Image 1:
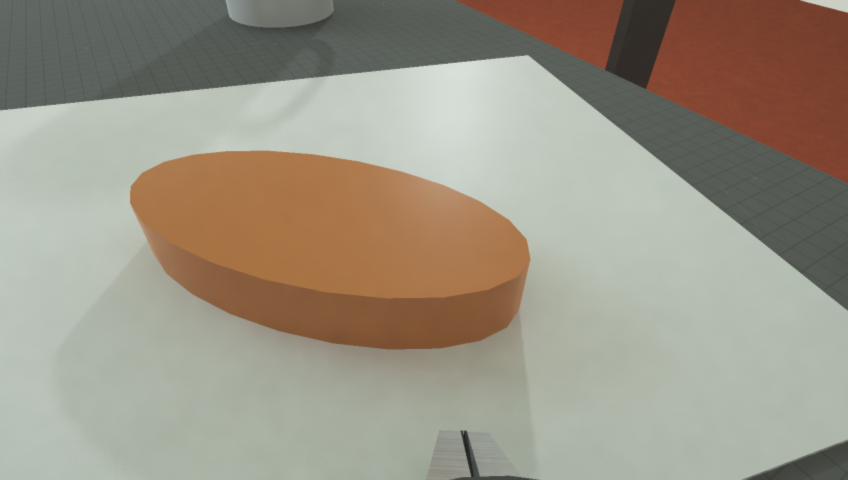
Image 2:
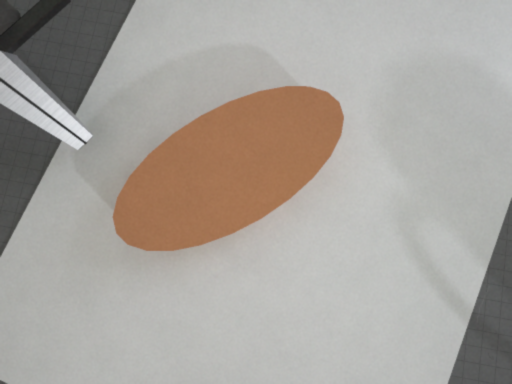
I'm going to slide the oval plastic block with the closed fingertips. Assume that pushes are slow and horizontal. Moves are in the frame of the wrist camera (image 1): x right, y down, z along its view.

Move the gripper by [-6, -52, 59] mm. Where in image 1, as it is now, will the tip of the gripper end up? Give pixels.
[433, 243]

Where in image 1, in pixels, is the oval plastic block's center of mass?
[322, 238]

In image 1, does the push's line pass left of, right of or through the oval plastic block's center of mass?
Right of it

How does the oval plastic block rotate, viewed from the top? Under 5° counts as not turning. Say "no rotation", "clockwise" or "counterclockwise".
counterclockwise
